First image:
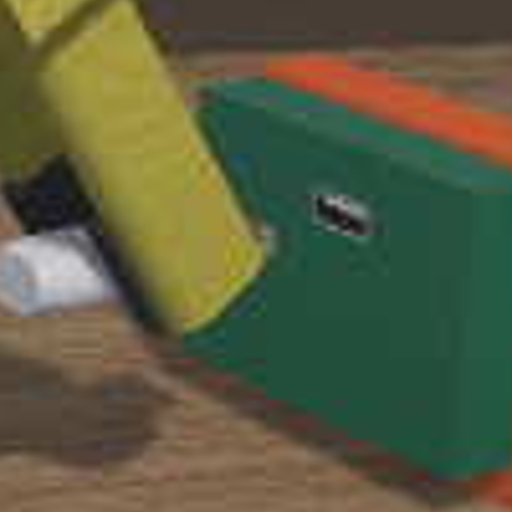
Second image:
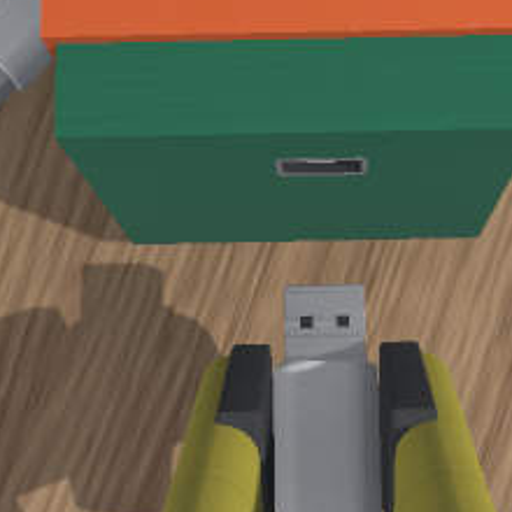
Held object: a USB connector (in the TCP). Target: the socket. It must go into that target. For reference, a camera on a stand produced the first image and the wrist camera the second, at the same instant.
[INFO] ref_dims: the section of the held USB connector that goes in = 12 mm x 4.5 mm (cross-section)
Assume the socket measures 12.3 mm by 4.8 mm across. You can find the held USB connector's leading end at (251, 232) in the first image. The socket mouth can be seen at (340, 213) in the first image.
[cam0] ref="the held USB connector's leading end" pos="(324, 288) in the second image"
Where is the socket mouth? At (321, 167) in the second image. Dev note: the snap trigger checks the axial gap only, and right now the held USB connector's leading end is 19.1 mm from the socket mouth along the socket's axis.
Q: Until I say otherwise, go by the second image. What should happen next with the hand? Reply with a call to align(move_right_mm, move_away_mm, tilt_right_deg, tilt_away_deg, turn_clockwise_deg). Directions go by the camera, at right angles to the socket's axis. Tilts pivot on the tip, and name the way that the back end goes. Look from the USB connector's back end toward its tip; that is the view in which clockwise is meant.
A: align(0.0, -0.1, 0, 0, 0)
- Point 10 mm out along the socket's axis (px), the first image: (294, 223)
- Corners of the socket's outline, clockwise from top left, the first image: (316, 189), (367, 209), (365, 238), (314, 217)
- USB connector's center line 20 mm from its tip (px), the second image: (326, 419)
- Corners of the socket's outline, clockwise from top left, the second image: (280, 161), (362, 159), (361, 172), (282, 174)
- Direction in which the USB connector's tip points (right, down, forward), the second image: [-0.02, -0.99, 0.11]
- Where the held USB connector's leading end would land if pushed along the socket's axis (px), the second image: (321, 167)
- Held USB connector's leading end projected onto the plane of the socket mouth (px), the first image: (340, 213)
